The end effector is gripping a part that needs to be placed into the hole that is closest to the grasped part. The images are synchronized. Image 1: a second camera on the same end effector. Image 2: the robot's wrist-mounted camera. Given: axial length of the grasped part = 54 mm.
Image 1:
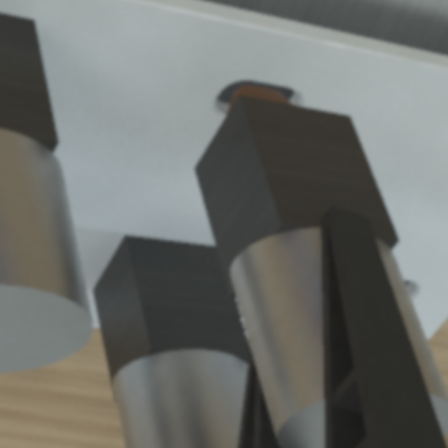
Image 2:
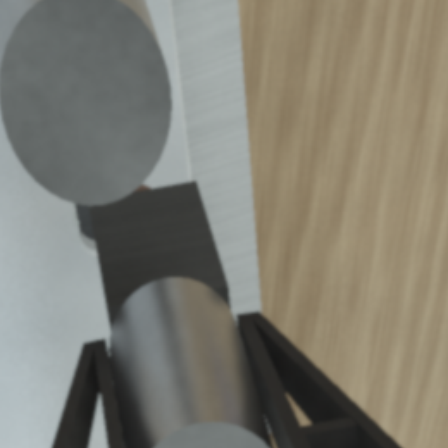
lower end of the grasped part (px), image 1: (257, 97)
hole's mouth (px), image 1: (259, 104)
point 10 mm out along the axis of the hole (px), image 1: (276, 154)
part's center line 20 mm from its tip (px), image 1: (293, 205)
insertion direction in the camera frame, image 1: [-0.25, -0.74, 0.62]
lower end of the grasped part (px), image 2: (141, 206)
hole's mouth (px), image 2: (102, 218)
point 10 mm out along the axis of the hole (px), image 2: (110, 259)
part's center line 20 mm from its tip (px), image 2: (162, 296)
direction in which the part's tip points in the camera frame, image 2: [-0.08, -0.63, 0.77]
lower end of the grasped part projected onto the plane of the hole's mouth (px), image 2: (136, 185)
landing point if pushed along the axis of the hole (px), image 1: (248, 71)
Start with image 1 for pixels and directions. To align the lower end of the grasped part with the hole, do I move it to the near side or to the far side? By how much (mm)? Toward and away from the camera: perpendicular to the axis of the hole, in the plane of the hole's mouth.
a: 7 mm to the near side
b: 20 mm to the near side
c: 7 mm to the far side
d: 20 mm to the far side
c
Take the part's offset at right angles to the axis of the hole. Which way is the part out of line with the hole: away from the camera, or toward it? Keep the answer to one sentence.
It is out of line toward the camera.
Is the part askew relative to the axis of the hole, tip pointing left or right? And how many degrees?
0 degrees
